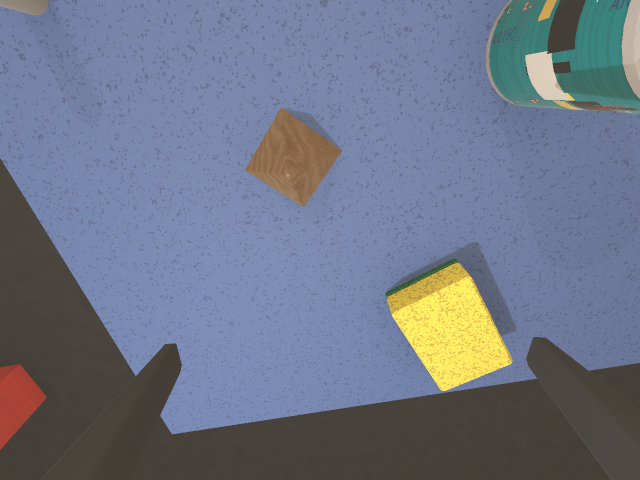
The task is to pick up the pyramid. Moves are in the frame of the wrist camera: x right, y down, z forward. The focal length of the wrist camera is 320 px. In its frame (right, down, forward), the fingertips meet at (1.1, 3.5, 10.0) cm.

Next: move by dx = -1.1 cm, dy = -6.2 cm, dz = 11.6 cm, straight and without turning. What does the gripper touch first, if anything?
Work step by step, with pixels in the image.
Path of the gripper's tip: (354, 351) to (319, 200)
Height above the table: 16.6 cm to 3.5 cm
Nothing is in the way.
Answer: Nothing

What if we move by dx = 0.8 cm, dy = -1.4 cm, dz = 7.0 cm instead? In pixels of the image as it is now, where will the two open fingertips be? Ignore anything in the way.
(252, 280) and (458, 276)

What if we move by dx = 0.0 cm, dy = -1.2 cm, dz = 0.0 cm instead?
(179, 315) and (529, 309)

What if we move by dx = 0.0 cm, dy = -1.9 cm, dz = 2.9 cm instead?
(210, 281) and (482, 277)

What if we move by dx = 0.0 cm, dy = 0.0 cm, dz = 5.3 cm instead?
(228, 314) and (456, 310)

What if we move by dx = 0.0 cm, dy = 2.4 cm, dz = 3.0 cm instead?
(211, 386) and (480, 382)
